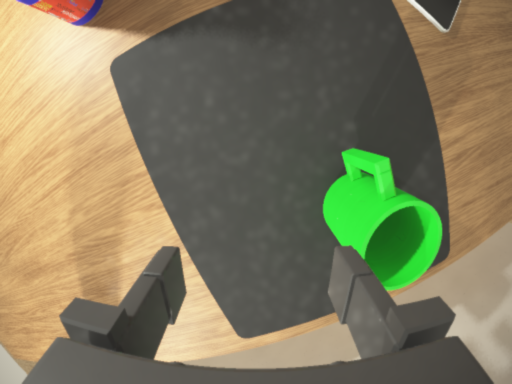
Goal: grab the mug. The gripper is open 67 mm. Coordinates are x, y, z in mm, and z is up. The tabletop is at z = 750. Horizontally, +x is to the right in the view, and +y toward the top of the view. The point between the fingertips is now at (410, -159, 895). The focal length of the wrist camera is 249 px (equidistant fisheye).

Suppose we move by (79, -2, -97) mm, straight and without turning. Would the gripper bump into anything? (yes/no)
yes

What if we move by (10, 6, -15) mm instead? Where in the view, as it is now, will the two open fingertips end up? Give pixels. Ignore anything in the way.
(208, 245) and (343, 244)

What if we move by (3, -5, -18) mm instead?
(198, 261) and (325, 260)
